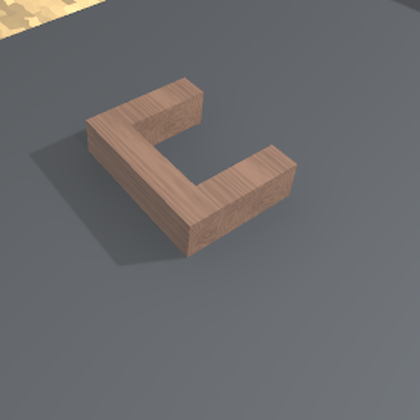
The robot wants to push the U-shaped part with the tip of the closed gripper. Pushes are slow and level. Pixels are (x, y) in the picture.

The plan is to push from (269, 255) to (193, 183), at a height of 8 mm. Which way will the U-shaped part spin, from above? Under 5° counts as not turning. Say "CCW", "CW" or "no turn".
no turn
